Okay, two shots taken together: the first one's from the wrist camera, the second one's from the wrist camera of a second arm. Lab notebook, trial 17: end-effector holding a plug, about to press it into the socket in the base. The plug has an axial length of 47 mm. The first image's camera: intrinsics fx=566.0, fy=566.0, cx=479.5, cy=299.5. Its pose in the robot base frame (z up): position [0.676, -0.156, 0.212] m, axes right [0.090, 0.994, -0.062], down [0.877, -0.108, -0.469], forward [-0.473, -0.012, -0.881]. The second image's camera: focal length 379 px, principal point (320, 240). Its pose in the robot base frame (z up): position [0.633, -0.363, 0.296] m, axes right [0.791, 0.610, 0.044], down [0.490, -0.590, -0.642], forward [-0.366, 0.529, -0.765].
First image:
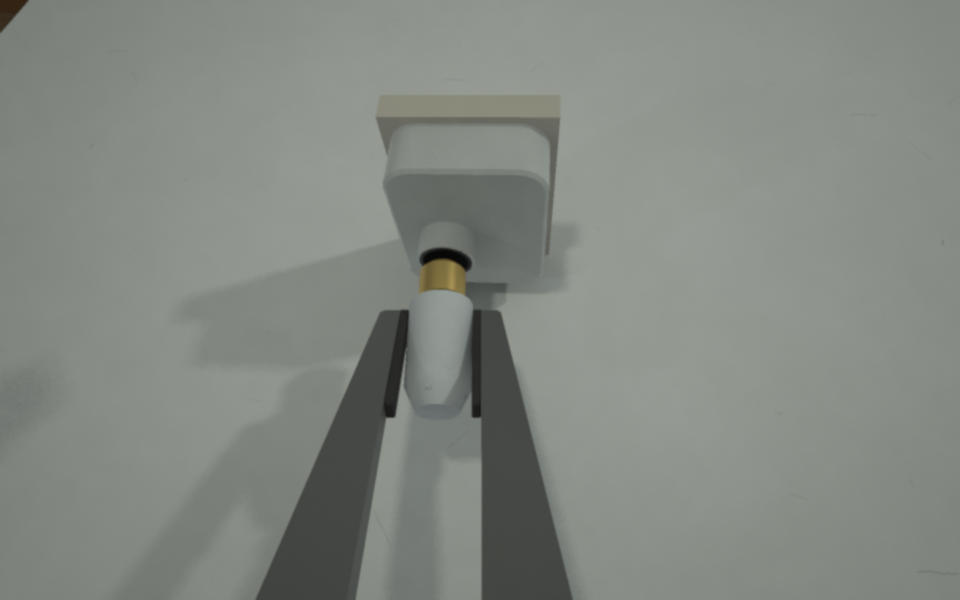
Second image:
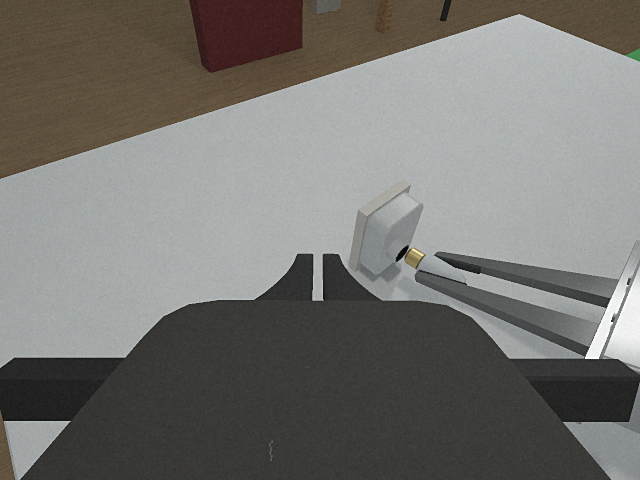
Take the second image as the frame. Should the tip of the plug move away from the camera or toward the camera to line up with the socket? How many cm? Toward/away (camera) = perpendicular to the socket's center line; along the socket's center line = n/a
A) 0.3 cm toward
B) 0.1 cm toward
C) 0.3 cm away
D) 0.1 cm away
C
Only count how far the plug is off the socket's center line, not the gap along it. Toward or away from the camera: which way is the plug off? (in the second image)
Toward the camera
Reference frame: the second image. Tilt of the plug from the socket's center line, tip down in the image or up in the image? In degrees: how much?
Down, 5.4°
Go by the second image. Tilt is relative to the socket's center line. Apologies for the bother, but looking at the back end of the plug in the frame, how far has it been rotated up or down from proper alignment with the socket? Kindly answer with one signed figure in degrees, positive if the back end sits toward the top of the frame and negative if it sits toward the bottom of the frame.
+5.4°
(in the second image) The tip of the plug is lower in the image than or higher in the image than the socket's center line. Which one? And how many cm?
Higher, 0.3 cm
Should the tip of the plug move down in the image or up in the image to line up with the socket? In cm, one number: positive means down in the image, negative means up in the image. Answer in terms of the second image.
0.3
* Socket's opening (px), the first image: (445, 262)
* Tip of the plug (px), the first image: (443, 268)
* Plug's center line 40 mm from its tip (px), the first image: (438, 388)
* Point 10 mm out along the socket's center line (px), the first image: (442, 289)
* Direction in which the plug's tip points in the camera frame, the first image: [0.00, -0.85, 0.52]
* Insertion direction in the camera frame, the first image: [0.07, -0.88, 0.47]
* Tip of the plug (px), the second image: (407, 253)
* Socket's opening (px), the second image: (402, 253)
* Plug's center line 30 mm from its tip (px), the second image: (441, 274)
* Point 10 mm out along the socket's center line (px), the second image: (411, 261)
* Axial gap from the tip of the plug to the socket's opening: 0.5 cm
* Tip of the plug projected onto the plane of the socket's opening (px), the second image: (403, 250)
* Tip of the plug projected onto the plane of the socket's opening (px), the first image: (444, 255)
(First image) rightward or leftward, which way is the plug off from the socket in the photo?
leftward
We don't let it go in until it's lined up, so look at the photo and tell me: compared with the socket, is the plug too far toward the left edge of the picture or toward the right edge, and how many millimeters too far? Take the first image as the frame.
Toward the left edge, 1 mm
